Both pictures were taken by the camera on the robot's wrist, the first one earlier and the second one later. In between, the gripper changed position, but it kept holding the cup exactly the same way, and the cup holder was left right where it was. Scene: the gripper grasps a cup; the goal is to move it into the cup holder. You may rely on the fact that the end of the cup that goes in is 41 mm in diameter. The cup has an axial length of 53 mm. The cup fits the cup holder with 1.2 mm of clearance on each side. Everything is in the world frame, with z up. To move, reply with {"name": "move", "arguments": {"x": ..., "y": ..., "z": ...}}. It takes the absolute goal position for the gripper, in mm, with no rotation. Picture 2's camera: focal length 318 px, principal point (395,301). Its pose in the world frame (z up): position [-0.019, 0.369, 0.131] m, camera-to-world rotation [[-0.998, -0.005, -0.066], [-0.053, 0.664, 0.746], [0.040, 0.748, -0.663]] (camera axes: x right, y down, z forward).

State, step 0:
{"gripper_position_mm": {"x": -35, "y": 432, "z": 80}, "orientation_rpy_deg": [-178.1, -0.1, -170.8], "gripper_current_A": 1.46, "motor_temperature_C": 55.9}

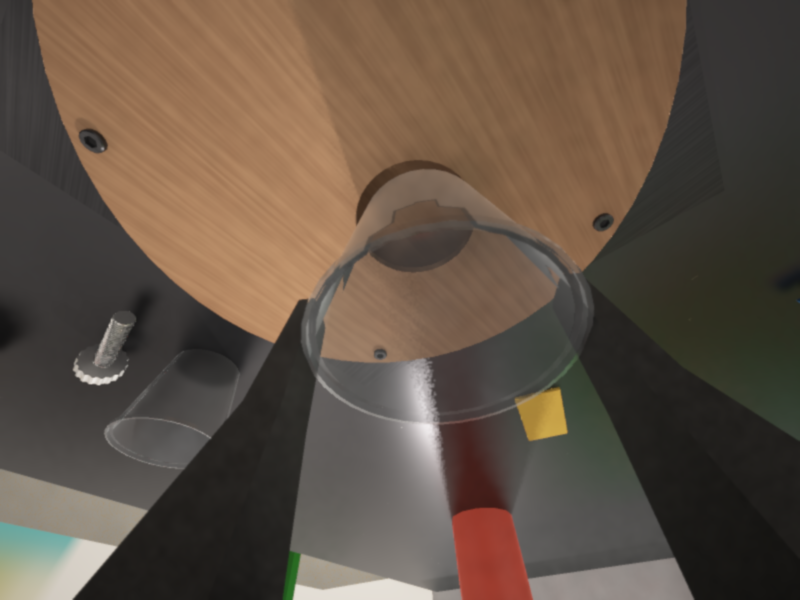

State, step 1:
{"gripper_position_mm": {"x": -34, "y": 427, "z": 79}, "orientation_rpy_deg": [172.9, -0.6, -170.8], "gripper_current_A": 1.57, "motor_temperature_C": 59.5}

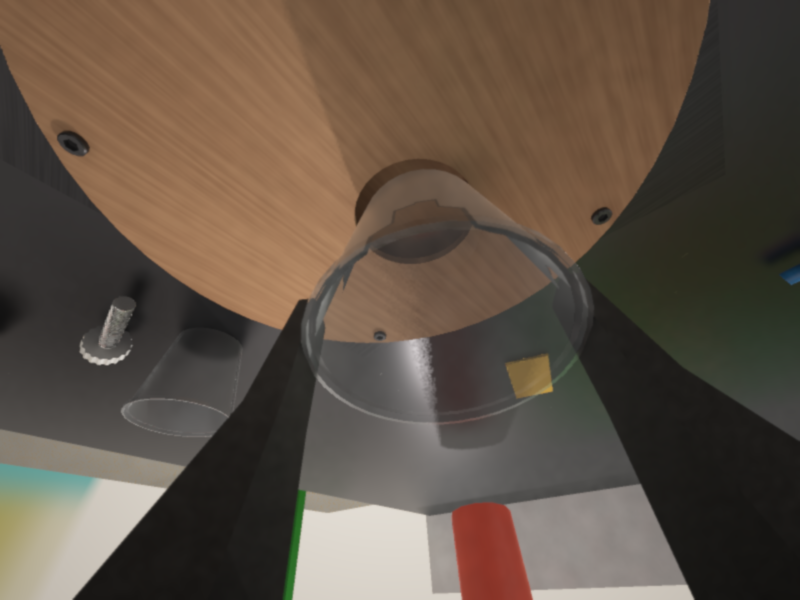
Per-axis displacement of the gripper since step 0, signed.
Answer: {"x": 1, "y": -5, "z": -1}

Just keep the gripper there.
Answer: {"name": "move", "arguments": {"x": -34, "y": 427, "z": 79}}
